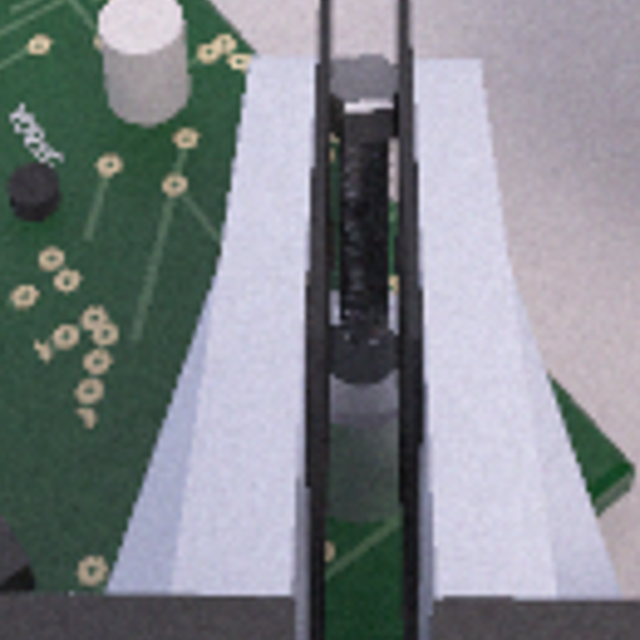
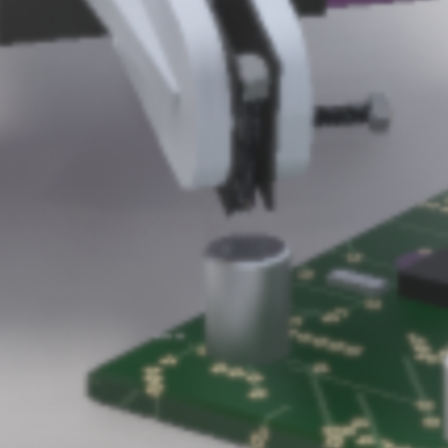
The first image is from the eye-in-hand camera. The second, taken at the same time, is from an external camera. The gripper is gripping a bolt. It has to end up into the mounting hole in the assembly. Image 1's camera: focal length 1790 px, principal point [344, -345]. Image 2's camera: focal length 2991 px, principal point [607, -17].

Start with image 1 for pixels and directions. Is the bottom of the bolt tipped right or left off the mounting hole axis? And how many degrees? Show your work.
Bottom at [364, 327]
10 mm back along its center line: [363, 185]
If it were straight, that would be at [364, 221]
The difference has a component of 0.7 px left
At about 18.45 px/mm, that's 0.7 / 18.45 = 0.0 mm
Its top leans asin(0.0 / 10) = 0° that way
So: 0°
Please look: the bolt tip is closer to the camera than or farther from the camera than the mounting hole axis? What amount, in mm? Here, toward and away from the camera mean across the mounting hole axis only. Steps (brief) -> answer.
Image 1: bottom at [364, 327], mounting hole at [361, 350]
Image 2: bottom at [241, 206], mounting hole at [246, 248]
Let g be the gap along the axis, d the offset away from image 1's camera, and s the offset to the right in image 1
s ≈ 0.2 mm
In image 1 it looks 1.2 mm out along the axis: 0.52 g + 0.85 d = 1.2
In image 2 it looks 4.3 mm out along the axis: 0.93 g - 0.35 d - 0.09 s = 4.3
Solving: g = 4.2 mm, d = -1.2 mm
So: closer, 1.2 mm
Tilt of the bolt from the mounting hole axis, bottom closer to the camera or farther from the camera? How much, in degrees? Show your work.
Bottom at [364, 327]
10 mm back along its center line: [363, 185]
If it were straight, that would be at [364, 221]
The difference has a component of 39.6 px farther from the camera
At about 15.68 px/mm, that's 39.6 / 15.68 = 2.5 mm
Its top leans asin(2.5 / 10) = 14° that way, so its bottom points closer to the camera
So: closer, 14°
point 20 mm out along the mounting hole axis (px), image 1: [361, 135]
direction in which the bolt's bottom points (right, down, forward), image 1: [0.01, 0.92, 0.39]
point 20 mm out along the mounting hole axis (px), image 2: [242, 64]
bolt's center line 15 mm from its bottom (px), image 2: [247, 84]
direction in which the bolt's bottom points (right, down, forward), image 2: [-0.11, 0.86, 0.50]
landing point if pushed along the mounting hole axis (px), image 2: [241, 244]
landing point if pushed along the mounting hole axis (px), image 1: [364, 368]
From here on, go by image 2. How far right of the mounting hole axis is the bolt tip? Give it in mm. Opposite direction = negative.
-0.4
